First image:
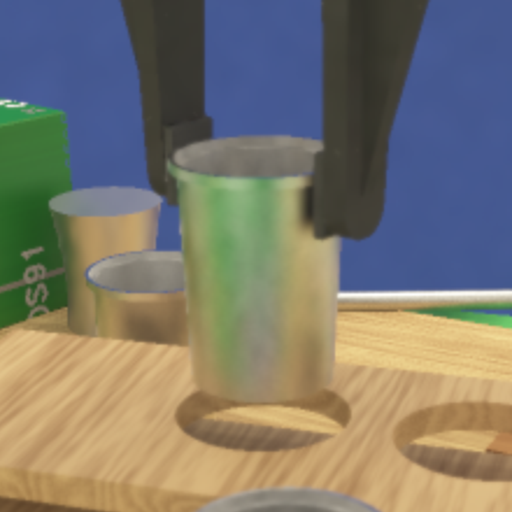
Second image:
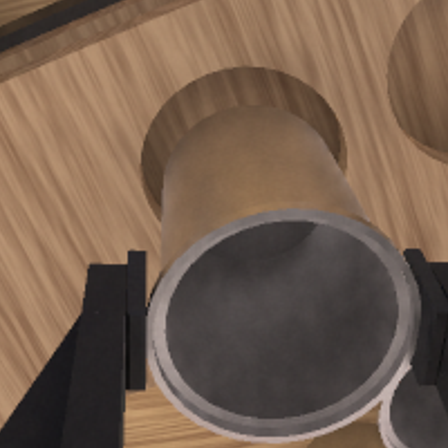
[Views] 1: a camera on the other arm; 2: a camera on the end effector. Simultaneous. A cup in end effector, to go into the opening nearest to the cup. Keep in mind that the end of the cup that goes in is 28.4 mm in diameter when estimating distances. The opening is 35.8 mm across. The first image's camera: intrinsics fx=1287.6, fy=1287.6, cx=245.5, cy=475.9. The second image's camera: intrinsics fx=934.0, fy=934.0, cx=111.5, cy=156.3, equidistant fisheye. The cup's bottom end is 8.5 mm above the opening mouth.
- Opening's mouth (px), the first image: (263,412)
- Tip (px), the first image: (262,373)
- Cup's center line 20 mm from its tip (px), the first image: (261,277)
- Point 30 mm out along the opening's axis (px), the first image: (261,270)
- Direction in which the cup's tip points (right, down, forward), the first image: [0.02, 0.89, 0.46]
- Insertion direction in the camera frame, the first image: [0.02, 0.89, 0.46]
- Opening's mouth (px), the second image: (244,166)
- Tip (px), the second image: (250,187)
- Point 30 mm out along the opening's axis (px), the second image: (265,249)
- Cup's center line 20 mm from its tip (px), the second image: (264,245)
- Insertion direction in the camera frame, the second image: [0.03, -0.38, 0.92]
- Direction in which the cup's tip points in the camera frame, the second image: [0.03, -0.38, 0.92]
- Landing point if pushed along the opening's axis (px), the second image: (244,166)
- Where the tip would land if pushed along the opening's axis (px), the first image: (263,412)
